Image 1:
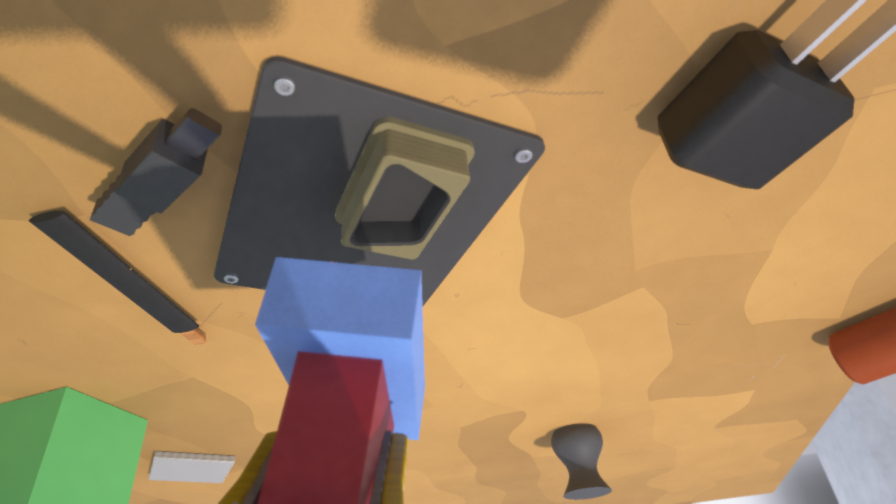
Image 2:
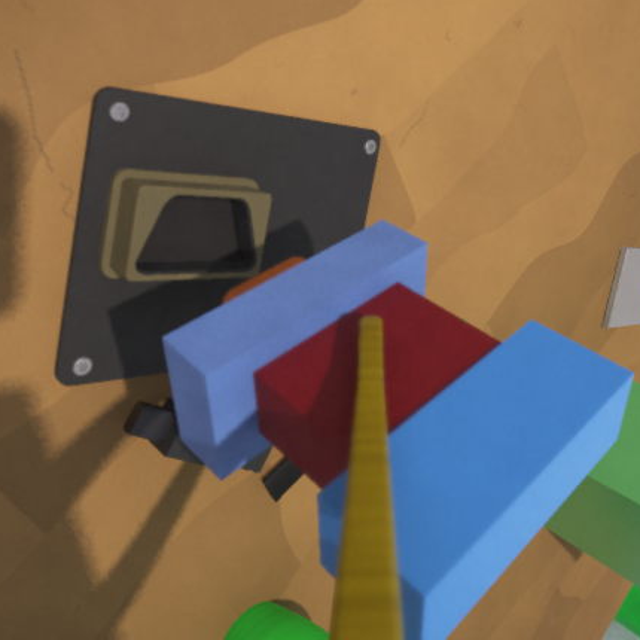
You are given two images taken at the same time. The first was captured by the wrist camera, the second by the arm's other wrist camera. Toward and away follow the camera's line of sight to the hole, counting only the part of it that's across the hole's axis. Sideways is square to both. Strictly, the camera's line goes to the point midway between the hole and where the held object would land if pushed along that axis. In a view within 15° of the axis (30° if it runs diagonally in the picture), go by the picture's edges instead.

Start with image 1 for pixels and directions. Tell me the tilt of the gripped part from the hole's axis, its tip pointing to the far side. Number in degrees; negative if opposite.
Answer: -2

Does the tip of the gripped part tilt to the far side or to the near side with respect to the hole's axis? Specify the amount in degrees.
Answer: Near side, 2 deg

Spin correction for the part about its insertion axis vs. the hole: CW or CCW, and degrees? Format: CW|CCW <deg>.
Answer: CW 23

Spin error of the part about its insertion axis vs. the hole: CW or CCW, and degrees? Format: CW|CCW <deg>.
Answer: CCW 23

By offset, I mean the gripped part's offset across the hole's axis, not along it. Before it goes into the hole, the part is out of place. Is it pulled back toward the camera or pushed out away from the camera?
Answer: Pulled back

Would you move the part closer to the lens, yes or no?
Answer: No

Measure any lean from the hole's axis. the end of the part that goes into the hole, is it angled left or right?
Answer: right
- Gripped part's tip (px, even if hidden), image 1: [370, 300]
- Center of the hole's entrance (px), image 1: [402, 214]
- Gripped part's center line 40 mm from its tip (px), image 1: [335, 480]
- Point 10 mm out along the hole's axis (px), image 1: [403, 244]
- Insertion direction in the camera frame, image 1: [-0.07, -0.80, 0.59]
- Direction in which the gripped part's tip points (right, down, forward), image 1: [0.10, -0.82, 0.57]
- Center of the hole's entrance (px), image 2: [204, 235]
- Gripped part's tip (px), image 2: [264, 303]
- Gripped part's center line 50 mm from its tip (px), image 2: [434, 427]
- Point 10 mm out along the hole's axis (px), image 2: [225, 245]
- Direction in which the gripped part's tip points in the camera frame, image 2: [-0.71, -0.35, 0.61]
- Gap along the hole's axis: 28.1 mm
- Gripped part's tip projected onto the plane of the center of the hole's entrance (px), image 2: [201, 268]
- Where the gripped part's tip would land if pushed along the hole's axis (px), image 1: [370, 208]
